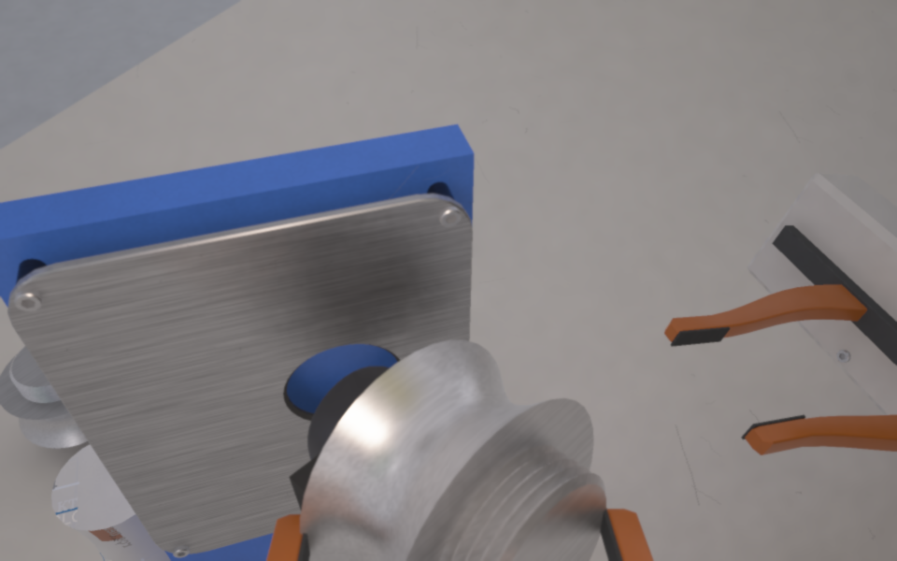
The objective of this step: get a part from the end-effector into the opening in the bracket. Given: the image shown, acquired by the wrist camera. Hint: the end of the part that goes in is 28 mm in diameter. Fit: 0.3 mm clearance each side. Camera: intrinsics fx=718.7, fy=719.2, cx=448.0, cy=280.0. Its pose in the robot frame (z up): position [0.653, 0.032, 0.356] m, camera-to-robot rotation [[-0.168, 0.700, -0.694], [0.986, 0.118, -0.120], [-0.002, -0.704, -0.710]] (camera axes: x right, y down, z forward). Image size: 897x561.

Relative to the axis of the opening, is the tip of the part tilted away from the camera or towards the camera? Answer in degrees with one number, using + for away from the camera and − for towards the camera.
9
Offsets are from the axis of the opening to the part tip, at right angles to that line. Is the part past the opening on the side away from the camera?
No
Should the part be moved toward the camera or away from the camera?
away from the camera
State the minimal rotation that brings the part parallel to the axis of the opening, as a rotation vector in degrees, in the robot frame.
[-4, 9, -29]
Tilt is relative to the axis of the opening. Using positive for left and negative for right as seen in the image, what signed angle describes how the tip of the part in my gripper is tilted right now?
29°
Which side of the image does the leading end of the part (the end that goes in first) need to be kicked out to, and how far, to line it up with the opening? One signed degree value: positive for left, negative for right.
-29°
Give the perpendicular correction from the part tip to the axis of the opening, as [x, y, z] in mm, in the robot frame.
[0.1, -0.1, -6.4]
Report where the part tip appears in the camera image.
(355, 417)
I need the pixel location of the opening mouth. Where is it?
(345, 385)
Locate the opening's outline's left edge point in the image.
(288, 400)
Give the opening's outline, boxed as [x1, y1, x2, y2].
[287, 347, 400, 420]
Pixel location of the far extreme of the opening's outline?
(353, 417)
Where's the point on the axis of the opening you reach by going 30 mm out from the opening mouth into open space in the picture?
(371, 490)
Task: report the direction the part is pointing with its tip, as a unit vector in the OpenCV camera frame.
[-0.71, -0.37, 0.60]
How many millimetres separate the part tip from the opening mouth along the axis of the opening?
14.6 mm
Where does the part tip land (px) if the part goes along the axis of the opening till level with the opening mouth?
(342, 369)
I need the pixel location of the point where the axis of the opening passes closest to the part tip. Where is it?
(357, 433)
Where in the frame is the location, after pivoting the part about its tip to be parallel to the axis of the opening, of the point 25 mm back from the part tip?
(379, 515)
